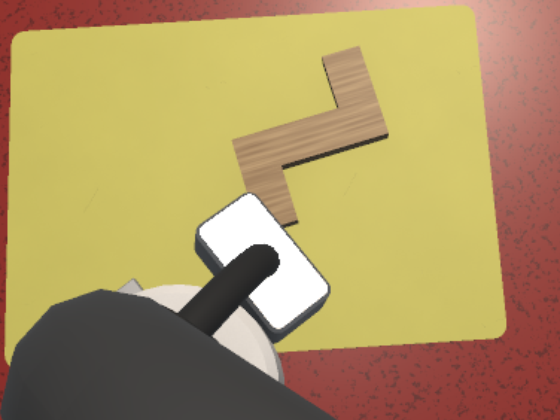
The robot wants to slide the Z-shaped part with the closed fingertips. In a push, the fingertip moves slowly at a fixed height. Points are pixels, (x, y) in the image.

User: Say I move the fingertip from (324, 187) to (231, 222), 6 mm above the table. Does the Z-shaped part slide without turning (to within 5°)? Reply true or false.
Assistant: false
